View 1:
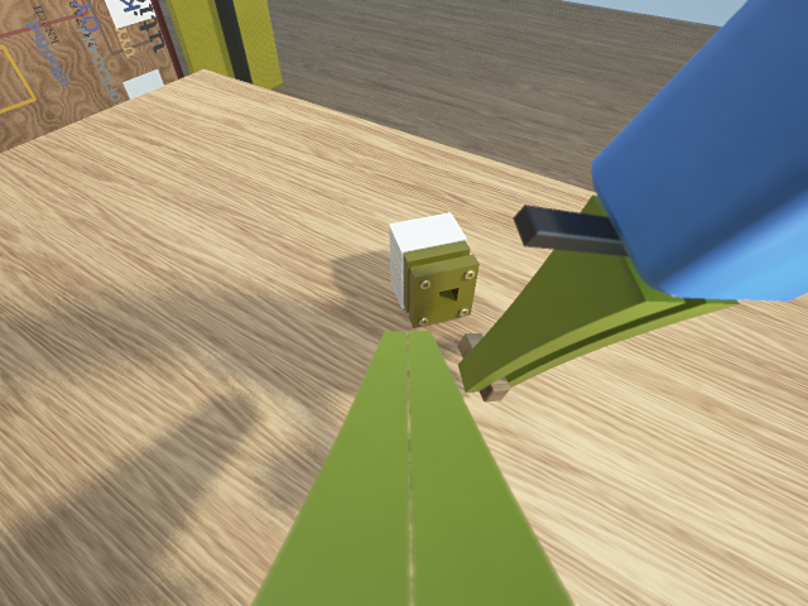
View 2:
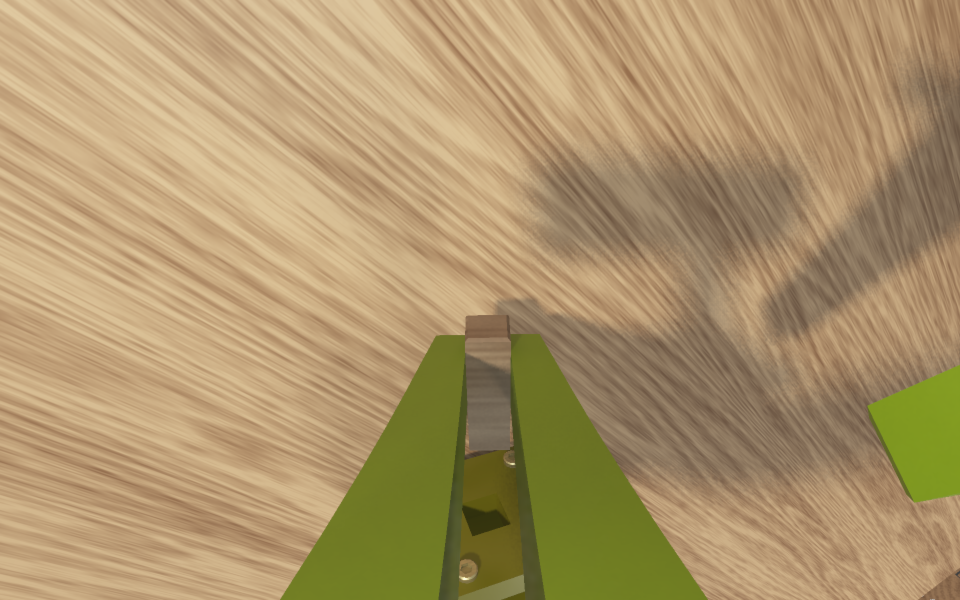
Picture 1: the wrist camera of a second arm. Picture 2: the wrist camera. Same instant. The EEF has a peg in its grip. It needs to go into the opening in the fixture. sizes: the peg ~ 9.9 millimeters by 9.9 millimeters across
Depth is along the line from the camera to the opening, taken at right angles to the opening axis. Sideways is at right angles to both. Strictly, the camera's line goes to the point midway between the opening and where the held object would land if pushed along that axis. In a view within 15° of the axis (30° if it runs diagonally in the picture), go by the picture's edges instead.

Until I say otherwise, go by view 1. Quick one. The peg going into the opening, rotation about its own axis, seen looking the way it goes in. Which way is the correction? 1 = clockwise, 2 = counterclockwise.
2
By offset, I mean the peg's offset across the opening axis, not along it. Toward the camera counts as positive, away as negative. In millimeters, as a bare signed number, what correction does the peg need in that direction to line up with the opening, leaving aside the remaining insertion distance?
-2.0
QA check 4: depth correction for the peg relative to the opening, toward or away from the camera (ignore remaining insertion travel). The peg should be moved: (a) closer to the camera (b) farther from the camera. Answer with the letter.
b
